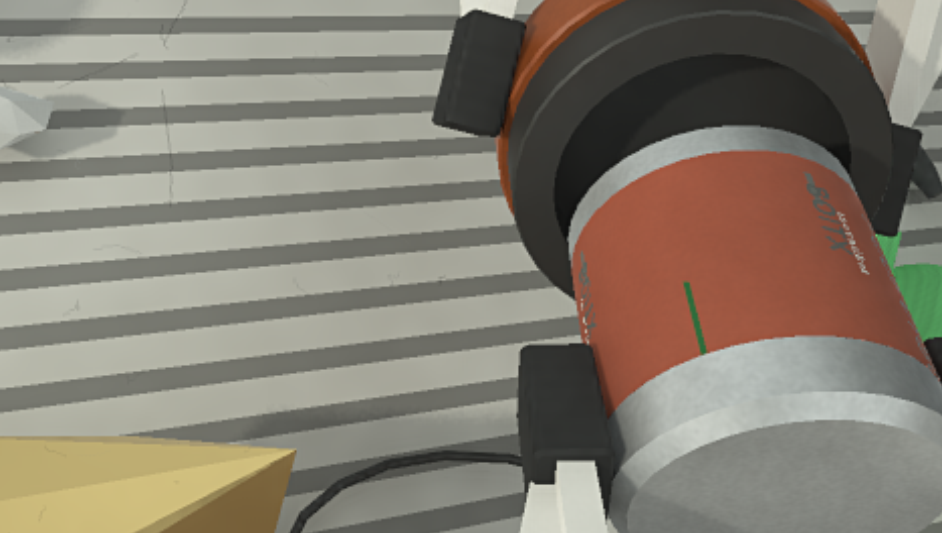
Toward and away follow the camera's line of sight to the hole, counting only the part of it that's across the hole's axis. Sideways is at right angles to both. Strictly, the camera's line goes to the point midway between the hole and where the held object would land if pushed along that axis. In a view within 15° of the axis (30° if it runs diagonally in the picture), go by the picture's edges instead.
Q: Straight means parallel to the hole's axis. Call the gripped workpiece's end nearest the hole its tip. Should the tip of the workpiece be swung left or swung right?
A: It should be swung left.
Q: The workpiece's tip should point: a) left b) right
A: a
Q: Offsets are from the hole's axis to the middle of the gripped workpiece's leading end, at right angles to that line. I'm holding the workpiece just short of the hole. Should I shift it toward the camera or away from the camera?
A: I should shift it toward the camera.
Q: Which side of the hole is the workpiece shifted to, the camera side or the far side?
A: The far side, 2.2 mm.
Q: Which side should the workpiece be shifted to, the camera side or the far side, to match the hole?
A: The camera side, 2.2 mm.
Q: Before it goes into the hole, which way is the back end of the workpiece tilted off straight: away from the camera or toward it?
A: The back end is tilted 10° away from the camera.
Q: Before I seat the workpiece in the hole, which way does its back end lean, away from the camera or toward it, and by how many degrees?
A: Away from the camera, by 10 degrees.
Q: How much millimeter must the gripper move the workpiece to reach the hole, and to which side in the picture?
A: 1.1 mm to the right
